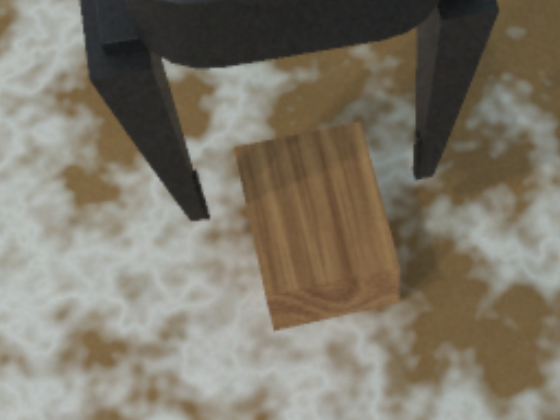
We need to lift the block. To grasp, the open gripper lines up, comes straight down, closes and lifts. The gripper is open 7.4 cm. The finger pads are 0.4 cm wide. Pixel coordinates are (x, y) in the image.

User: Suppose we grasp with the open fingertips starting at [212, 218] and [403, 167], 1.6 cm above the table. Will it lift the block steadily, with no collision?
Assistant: Yes.
